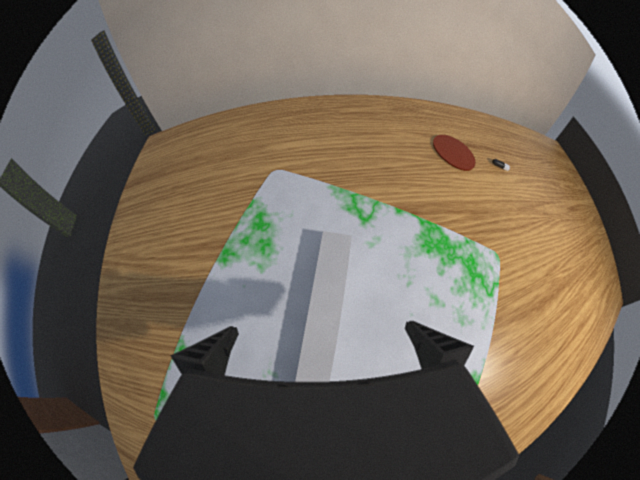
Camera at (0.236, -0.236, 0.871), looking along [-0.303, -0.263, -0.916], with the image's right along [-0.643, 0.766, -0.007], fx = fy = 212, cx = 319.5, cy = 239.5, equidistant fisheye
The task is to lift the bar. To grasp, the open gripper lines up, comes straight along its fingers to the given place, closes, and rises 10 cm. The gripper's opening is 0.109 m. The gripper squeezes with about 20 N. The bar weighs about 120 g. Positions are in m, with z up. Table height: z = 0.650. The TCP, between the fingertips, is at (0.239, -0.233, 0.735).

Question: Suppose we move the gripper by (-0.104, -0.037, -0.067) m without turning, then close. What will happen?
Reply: A finger catches its edge, and pushes it aside.

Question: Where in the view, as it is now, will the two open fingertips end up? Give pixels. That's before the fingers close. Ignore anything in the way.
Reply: (306, 231) and (404, 228)
